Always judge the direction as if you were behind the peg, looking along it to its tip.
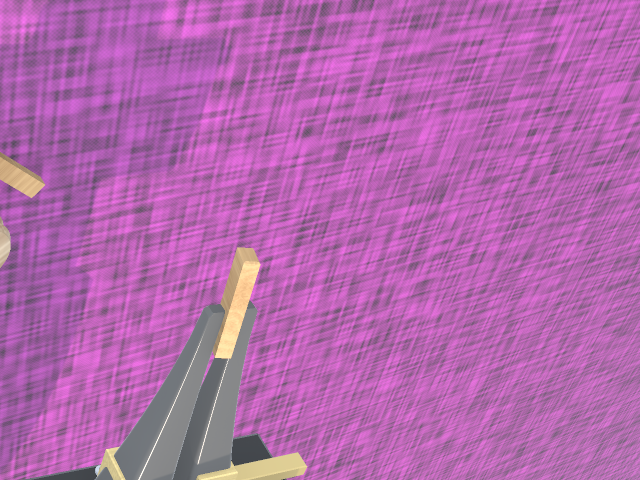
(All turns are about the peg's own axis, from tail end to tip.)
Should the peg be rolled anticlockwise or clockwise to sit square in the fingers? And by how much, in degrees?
14 degrees clockwise
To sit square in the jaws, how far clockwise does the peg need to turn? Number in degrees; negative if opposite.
14
